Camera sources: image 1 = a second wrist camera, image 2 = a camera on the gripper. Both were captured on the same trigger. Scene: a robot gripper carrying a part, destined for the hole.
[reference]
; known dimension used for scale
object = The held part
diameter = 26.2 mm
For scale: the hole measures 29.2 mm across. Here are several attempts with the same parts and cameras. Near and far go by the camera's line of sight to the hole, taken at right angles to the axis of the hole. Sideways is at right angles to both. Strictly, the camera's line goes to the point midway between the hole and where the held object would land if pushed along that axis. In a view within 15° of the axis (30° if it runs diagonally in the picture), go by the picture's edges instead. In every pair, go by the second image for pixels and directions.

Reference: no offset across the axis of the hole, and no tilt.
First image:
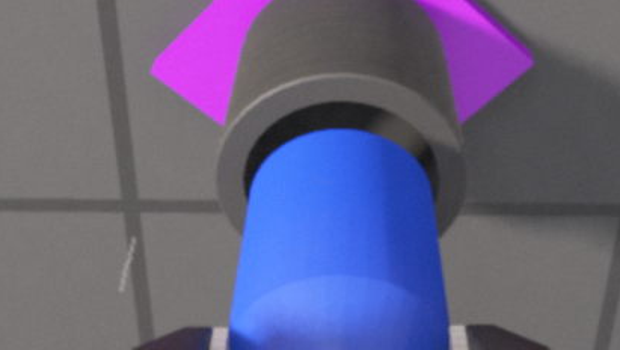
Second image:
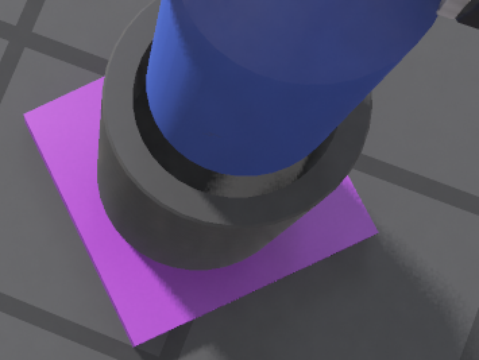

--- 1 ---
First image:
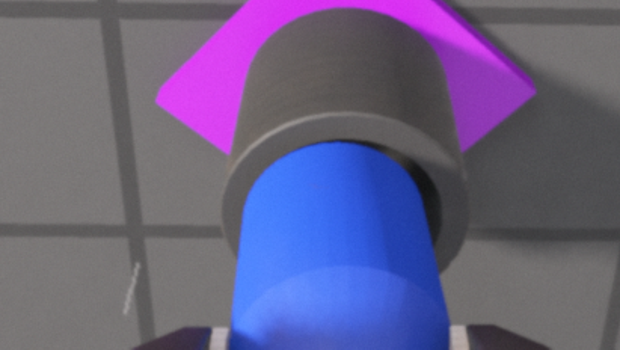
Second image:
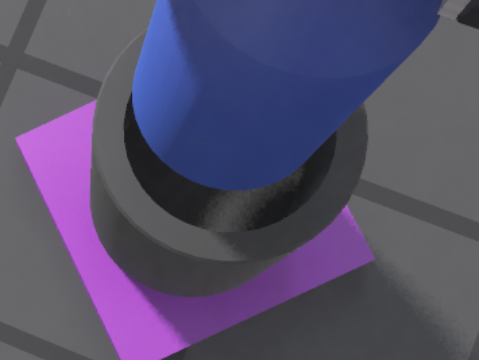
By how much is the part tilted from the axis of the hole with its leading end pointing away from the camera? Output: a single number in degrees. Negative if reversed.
-7.0
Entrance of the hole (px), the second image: (229, 129)
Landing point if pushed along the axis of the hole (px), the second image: (223, 109)
